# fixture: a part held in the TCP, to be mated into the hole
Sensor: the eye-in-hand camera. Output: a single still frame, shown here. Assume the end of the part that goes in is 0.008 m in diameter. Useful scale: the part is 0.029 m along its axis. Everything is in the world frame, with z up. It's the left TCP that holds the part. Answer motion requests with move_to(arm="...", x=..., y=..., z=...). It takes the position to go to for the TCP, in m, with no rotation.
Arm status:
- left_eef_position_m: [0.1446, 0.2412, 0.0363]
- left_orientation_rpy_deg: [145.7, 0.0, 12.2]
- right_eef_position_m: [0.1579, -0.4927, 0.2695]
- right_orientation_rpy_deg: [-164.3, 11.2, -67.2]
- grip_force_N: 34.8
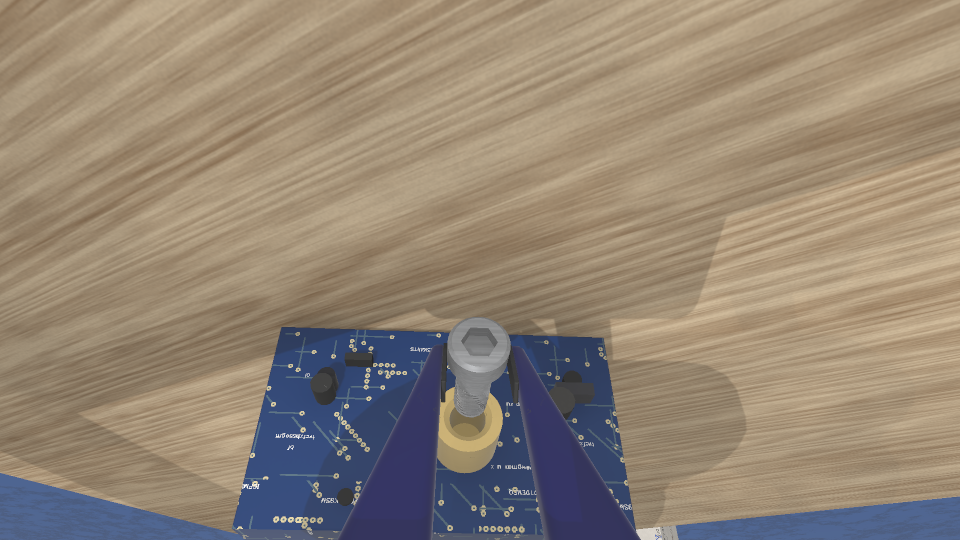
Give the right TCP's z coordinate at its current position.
0.2695
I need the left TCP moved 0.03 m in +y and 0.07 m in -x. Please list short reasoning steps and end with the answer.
Now at [0.1446, 0.2412, 0.0363]
Move by [-0.0700, 0.0300, 0.0000]
x: 0.1446 - 0.0700 = 0.0746
y: 0.2412 + 0.0300 = 0.2712
z: 0.0363 + 0.0000 = 0.0363
Final answer: move_to(arm="left", x=0.0746, y=0.2712, z=0.0363)
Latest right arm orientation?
[-164.3, 11.2, -67.2]
